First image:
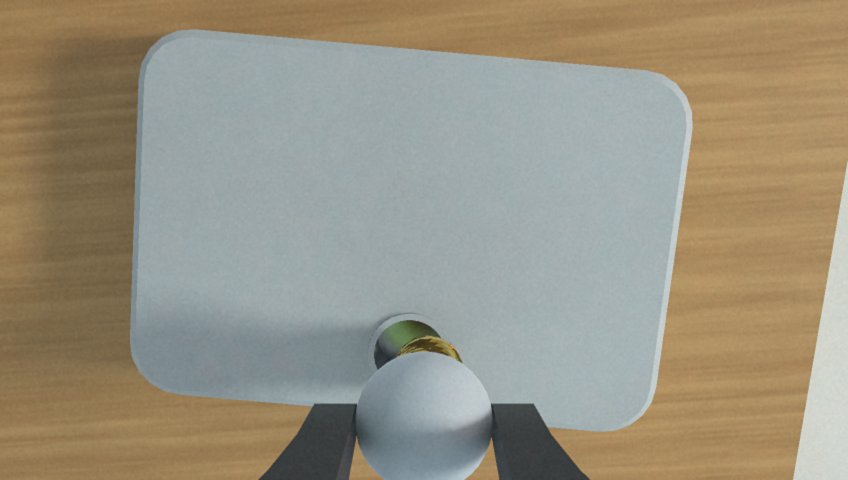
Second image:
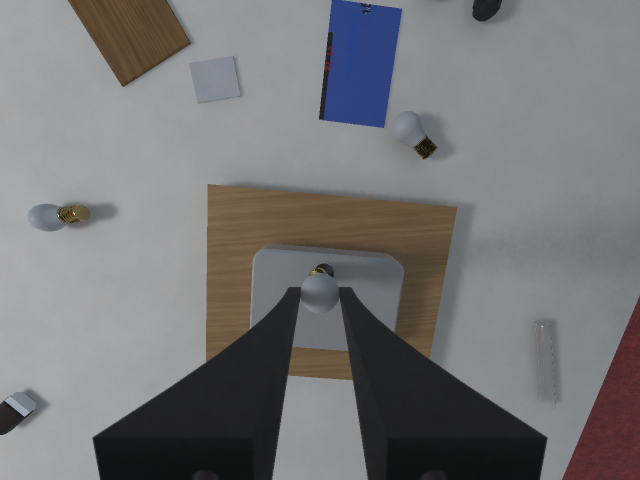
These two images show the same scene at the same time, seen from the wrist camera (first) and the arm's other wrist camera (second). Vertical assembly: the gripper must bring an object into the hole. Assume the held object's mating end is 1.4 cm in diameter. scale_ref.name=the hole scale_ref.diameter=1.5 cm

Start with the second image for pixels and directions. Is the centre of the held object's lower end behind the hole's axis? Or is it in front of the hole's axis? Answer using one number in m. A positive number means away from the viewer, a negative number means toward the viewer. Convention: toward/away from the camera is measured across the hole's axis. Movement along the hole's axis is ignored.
-0.0004

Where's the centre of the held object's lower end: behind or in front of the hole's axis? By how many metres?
In front, 0.0004 m

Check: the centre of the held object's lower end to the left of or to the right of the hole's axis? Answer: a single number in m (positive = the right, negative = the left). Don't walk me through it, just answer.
-0.0040

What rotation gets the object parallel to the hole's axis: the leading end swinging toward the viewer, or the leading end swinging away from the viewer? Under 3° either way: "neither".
neither

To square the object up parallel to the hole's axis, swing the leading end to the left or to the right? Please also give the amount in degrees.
Right, 1.5°

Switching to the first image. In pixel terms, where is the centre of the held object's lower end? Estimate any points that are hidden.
(429, 368)

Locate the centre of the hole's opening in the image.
(409, 354)

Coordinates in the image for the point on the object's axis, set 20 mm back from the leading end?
(425, 402)

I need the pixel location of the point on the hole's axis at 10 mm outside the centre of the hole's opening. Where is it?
(408, 370)

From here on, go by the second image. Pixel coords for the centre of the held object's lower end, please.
(318, 276)

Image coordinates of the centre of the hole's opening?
(324, 273)

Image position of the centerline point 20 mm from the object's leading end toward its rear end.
(319, 287)

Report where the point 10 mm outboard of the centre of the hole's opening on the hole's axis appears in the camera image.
(324, 277)

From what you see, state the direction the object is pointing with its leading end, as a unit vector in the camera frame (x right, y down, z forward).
[-0.03, -0.18, 0.98]

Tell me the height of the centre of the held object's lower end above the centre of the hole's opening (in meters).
0.0083 m

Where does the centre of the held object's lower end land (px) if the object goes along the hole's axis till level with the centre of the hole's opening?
(318, 273)

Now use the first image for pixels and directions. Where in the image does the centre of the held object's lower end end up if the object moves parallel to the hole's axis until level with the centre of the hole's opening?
(429, 355)

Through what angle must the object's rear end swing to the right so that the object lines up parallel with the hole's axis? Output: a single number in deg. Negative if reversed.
1.5
